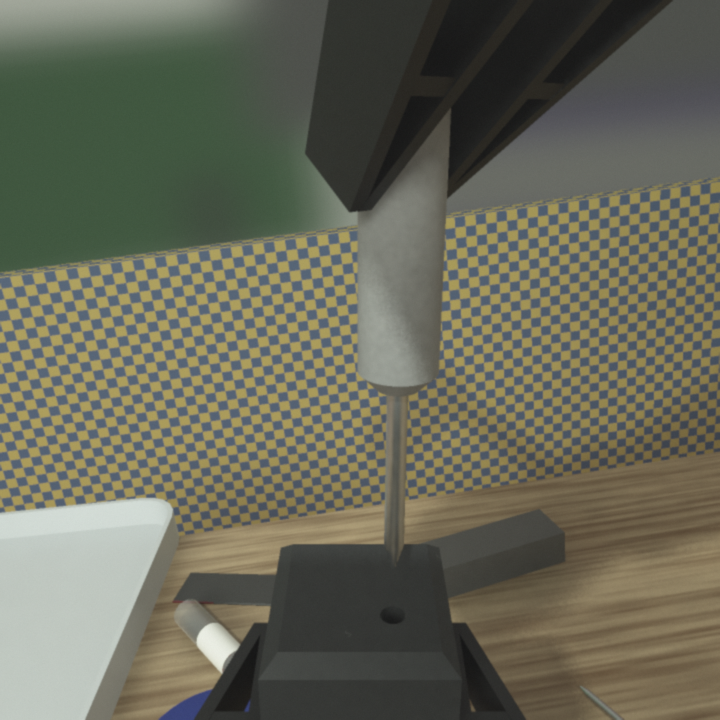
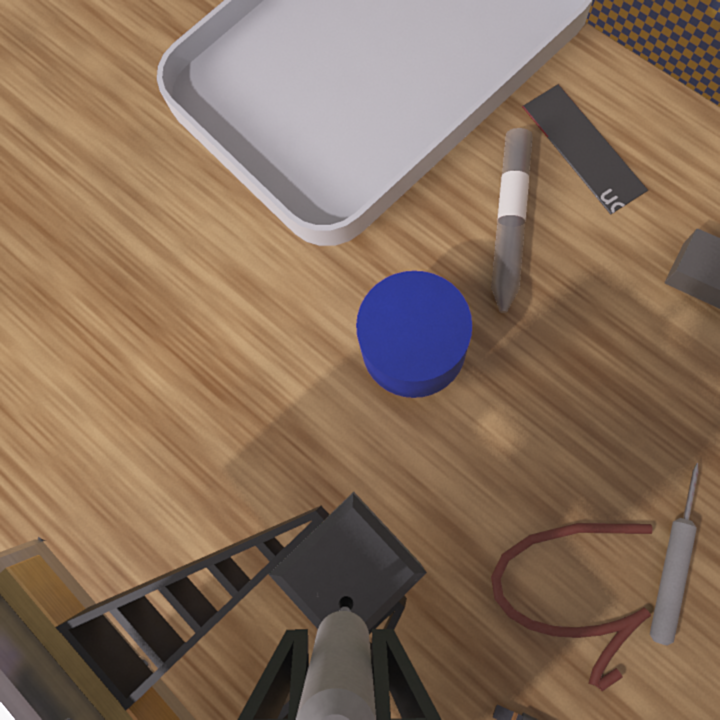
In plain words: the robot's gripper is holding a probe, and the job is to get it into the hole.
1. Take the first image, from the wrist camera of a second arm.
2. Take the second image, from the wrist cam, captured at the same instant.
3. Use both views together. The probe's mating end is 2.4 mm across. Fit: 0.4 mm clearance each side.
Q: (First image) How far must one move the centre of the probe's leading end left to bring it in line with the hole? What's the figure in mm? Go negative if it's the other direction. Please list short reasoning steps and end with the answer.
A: Tip at (393, 568), hole at (392, 615)
Gap along the axis ≈ 7.0 mm
Pushed straight in, it lands at (392, 615)
Its miss has a component of 0.3 px left
Scale that way ≈ 8.06 px/mm
Offset = 0.3 / 8.06 = 0.0 mm
Final answer: 0.0
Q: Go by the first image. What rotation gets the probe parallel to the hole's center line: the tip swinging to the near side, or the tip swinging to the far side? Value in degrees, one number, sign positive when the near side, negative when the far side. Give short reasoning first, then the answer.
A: If it were straight, the probe would be seen about 53° from end-on
It's seen about 53° from end-on
Its back end leans 53 - 53 = 0°
Final answer: 0
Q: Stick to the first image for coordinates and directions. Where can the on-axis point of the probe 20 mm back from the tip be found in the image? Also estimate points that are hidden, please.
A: (396, 418)
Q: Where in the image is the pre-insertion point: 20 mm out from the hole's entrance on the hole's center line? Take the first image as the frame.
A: (395, 474)
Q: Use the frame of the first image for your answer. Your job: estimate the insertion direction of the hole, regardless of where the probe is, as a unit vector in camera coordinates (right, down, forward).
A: [0.00, 0.93, 0.36]
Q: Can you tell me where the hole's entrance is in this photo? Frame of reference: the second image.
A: (346, 603)
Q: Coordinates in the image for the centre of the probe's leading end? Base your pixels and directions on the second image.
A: (345, 609)
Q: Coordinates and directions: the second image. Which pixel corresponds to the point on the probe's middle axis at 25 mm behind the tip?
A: (343, 637)
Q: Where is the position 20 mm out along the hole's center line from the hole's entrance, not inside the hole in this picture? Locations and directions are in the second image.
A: (344, 623)
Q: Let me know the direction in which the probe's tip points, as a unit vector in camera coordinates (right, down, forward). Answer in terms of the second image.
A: [-0.01, 0.16, 0.99]
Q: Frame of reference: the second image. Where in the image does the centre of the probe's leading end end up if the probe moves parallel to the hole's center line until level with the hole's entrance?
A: (345, 603)
